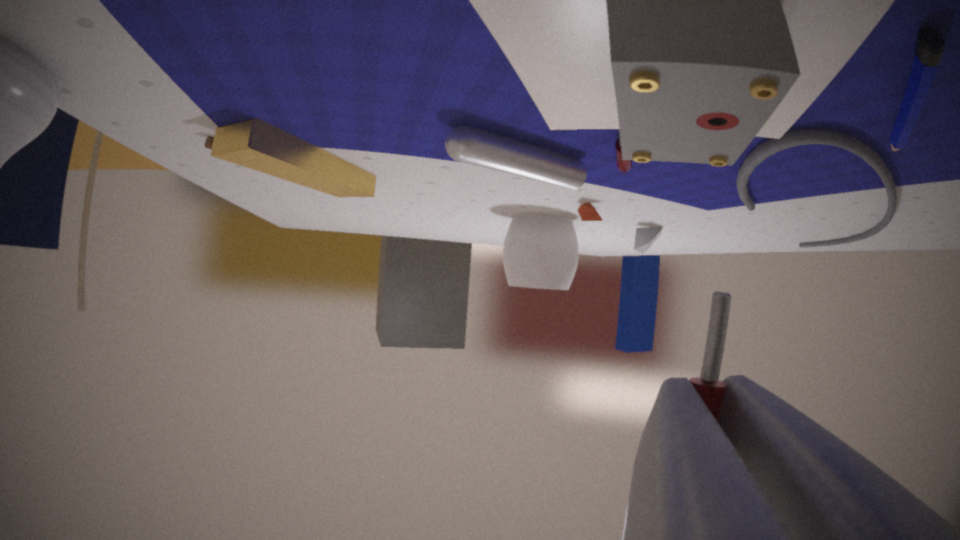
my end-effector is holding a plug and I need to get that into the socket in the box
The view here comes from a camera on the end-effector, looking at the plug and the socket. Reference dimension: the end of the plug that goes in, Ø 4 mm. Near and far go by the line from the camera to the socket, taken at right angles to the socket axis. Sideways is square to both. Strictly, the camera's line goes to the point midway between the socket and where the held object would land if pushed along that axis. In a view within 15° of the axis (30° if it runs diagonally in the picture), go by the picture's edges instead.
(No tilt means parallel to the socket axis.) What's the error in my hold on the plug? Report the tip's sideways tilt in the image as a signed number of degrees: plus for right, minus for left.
2°

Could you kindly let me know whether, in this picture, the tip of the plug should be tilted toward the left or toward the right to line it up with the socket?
The tip should be tilted toward the left.
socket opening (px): (717, 121)
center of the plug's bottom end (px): (722, 292)
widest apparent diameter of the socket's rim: 20 px
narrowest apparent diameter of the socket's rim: 8 px
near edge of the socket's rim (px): (717, 117)
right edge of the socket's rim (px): (727, 121)
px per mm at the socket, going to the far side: 1.8
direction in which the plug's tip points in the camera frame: [0.12, -0.99, 0.01]
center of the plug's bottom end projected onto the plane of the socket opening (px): (719, 120)
